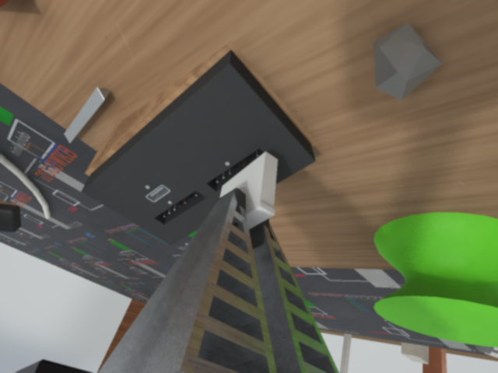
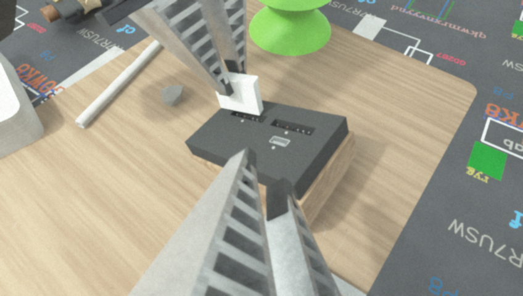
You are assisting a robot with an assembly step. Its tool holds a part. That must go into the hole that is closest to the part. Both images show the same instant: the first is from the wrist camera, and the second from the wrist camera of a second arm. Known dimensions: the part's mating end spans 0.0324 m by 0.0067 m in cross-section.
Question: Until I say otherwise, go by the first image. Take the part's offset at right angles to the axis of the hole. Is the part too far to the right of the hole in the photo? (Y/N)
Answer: Y

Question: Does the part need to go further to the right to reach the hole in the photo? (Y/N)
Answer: N

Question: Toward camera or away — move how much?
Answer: 3 mm away from the camera.

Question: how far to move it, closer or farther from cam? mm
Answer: farther, 3 mm

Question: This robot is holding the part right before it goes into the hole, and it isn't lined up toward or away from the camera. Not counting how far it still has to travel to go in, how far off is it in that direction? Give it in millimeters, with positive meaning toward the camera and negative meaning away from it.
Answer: +3 mm

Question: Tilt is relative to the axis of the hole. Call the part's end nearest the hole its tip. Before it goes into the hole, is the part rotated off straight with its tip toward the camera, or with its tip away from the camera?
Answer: It's rotated with its tip toward the camera.

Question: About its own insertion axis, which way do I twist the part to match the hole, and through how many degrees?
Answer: Clockwise, through 12 degrees.

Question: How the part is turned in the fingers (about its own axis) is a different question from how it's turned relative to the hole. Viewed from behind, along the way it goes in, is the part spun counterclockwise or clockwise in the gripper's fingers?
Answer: counterclockwise

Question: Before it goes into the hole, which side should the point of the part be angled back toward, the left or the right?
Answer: It should be angled back toward the left.

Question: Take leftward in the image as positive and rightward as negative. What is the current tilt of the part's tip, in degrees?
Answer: -7°

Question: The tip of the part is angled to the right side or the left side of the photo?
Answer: It is angled to the right side.
